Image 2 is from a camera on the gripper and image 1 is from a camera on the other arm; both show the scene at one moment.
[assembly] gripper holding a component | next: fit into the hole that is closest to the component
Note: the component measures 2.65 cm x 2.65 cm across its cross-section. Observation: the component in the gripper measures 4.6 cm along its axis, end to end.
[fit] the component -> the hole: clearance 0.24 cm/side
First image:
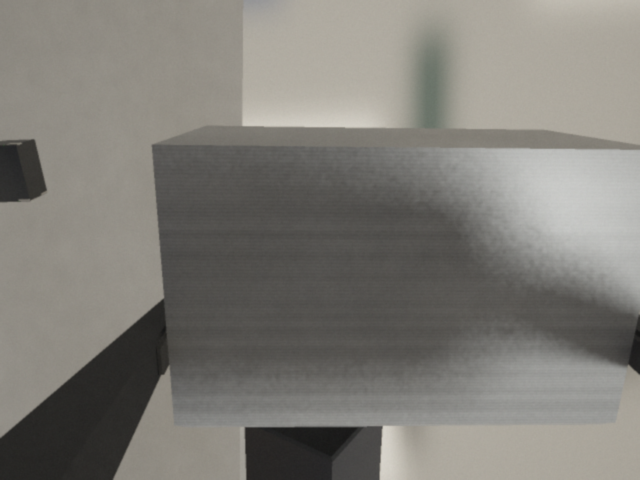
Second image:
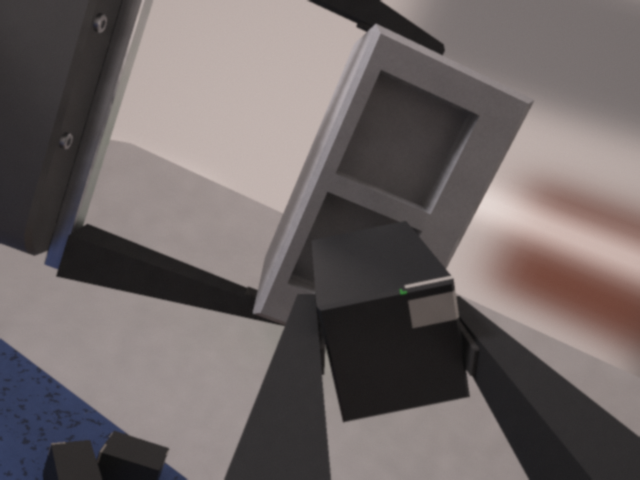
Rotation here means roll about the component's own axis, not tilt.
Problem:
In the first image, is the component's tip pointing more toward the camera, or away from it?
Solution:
toward
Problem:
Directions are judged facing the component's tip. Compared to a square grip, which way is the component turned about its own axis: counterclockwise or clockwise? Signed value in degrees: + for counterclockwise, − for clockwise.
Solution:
-13
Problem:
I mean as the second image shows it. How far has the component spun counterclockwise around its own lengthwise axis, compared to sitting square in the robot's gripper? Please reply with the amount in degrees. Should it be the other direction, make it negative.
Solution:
+13
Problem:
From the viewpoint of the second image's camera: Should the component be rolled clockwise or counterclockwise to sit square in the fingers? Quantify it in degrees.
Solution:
clockwise, 13°
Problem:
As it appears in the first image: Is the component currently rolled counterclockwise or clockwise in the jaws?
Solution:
clockwise
